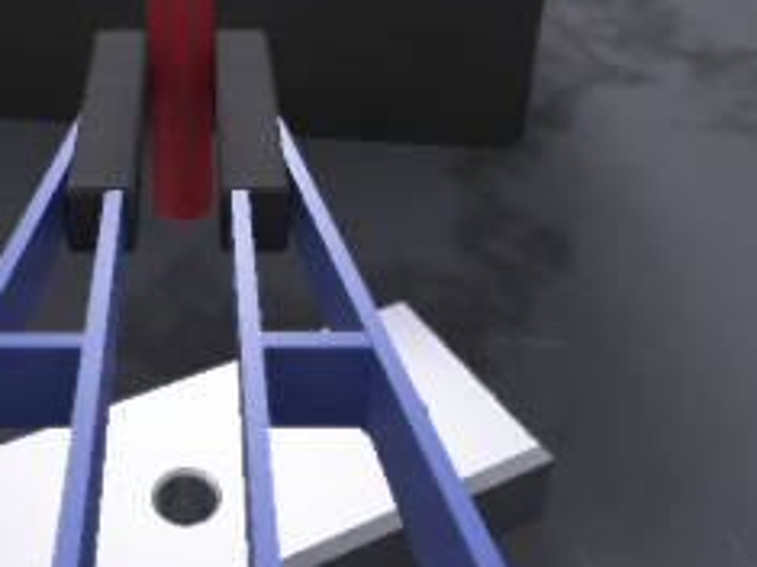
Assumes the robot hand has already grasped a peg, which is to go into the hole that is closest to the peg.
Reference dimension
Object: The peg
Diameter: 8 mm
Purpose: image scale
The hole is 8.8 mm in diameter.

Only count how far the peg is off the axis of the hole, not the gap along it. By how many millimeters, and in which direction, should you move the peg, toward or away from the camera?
6.6 mm toward the camera
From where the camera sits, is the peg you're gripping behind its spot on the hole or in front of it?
Behind
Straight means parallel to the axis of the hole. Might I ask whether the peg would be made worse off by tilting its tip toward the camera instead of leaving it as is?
Yes
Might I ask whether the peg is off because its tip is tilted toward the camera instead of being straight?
Yes
